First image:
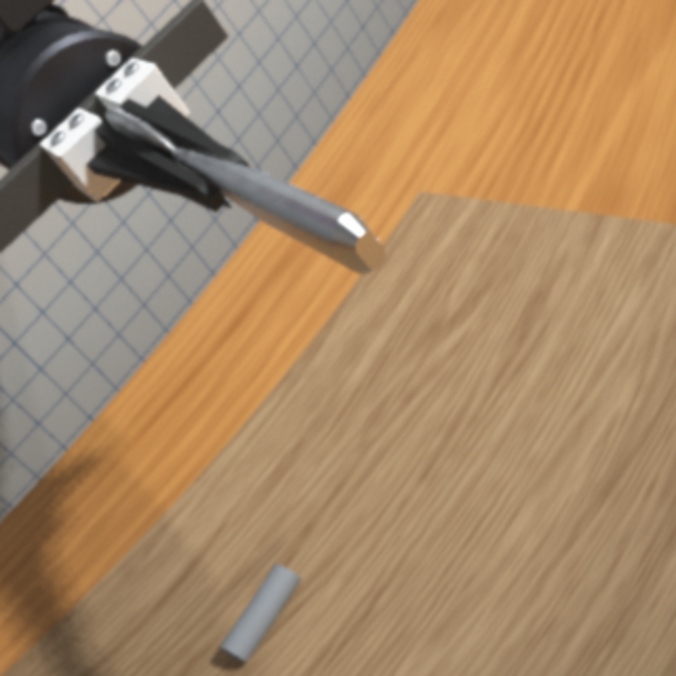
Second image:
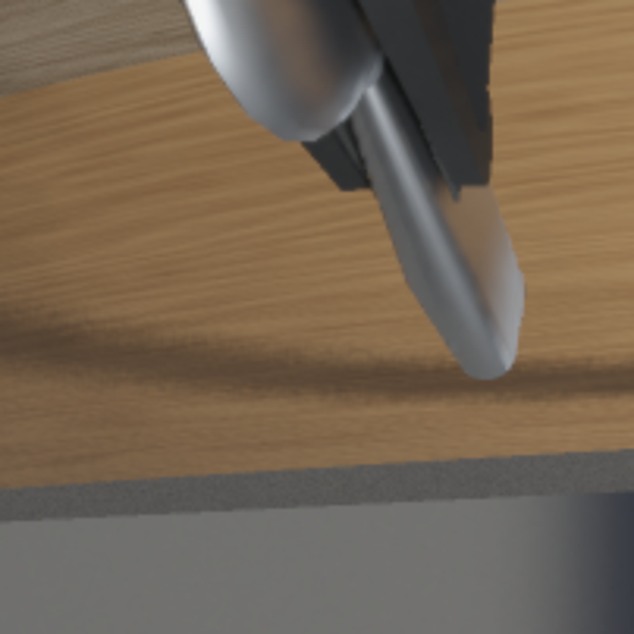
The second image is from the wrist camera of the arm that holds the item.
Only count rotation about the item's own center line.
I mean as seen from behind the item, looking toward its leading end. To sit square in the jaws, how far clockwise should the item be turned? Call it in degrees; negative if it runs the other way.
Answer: -8
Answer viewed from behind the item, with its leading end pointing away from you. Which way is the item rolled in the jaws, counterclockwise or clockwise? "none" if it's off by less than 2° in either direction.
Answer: Clockwise
